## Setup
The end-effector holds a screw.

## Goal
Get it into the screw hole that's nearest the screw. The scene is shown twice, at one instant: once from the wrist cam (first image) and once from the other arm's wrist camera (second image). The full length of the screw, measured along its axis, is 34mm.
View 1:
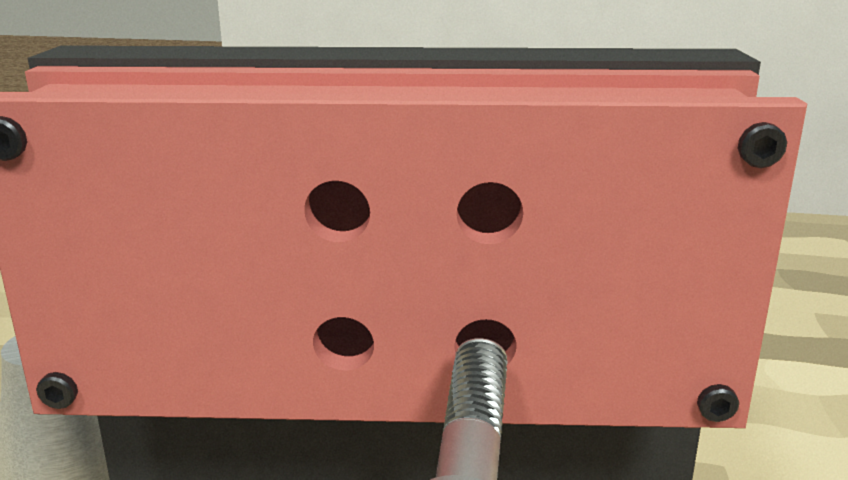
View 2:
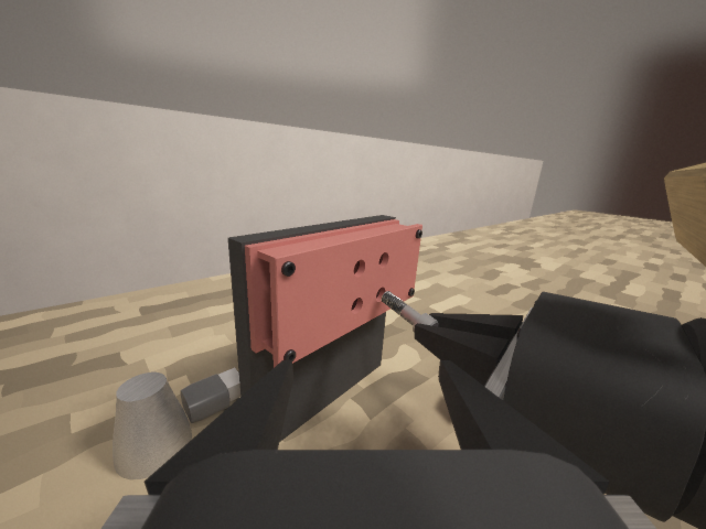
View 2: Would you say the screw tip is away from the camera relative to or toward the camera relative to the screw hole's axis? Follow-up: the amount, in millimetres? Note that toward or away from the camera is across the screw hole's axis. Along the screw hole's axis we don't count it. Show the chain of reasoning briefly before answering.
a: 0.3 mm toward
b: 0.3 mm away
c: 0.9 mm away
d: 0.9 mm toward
View 2: leading end at (385, 296), screw hole at (380, 294)
View 1: leading end at (481, 356), screw hole at (485, 346)
Let g be the gap along the axis, d the offset away from view 2's camera, and s the offset downward in view 2
s ≈ -0.1 mm
In view 2 it looks 2.9 mm out along the axis: 0.86 g + 0.51 d = 2.9
In view 1 it looks -0.7 mm across the axis (right is positive): 0.83 d - 0.55 s = -0.7
Solving: g = 3.9 mm, d = -0.9 mm
Answer: d
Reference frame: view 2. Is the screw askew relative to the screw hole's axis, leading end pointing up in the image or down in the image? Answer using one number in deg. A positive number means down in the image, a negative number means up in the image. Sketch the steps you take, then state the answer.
Leading end at (385, 296)
20 mm back along its center line: (410, 315)
If it were straight, that would be at (414, 307)
The difference has a component of 8.9 px down in the image
At about 1.8 px/mm, that's 8.9 / 1.8 = 4.9 mm
Its rear end leans asin(4.9 / 20) = 14° that way, so its leading end points up in the image
Answer: -14
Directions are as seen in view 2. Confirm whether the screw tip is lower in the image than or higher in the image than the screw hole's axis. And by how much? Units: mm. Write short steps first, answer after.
Leading end at (385, 296), screw hole at (380, 294)
Gap along the axis ≈ 3.9 mm
Pushed straight in, it lands at (380, 294)
Its miss has a component of 0.2 px up in the image
Scale that way ≈ 1.65 px/mm
Offset = 0.2 / 1.65 = 0.1 mm
Answer: higher, 0.1 mm
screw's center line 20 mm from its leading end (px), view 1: (468, 464)
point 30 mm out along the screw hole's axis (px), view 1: (494, 475)
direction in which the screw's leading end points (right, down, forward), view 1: [0.14, -0.58, 0.80]
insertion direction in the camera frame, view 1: [0.03, -0.39, 0.92]
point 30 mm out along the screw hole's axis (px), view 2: (425, 311)
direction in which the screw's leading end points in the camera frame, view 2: [-0.64, -0.47, 0.60]
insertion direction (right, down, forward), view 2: [-0.75, -0.25, 0.61]
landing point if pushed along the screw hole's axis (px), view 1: (480, 343)
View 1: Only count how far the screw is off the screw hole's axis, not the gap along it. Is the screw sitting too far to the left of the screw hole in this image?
Yes
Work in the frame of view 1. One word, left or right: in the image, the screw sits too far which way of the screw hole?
left
